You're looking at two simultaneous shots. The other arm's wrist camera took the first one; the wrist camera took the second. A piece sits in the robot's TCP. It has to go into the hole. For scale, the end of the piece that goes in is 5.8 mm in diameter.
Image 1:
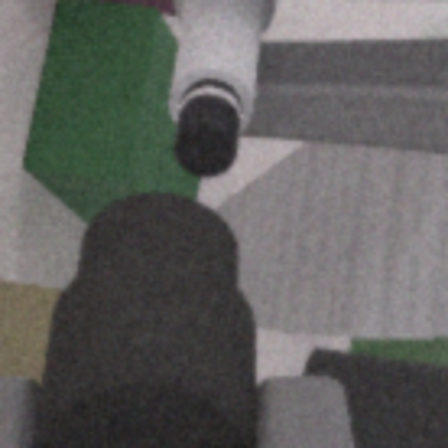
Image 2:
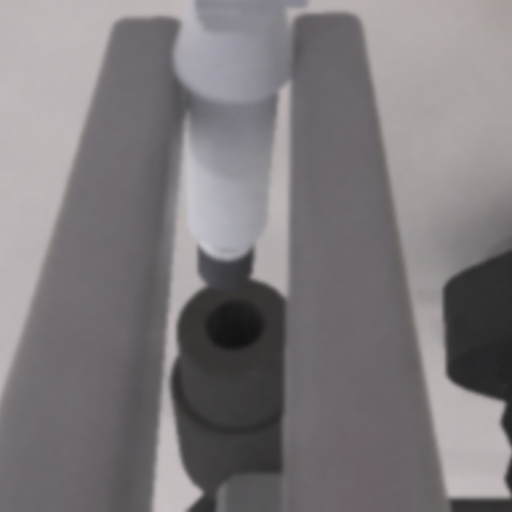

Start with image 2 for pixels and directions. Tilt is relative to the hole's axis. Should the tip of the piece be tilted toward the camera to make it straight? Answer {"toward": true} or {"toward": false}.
{"toward": true}

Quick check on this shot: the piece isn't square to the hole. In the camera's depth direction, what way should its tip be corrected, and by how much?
Toward the camera, 3°

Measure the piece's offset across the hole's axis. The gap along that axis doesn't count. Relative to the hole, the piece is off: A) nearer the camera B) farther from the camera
A

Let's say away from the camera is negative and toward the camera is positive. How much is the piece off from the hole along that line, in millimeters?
+3.3 mm

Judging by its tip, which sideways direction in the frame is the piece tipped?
Left

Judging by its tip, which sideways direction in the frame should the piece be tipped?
Right
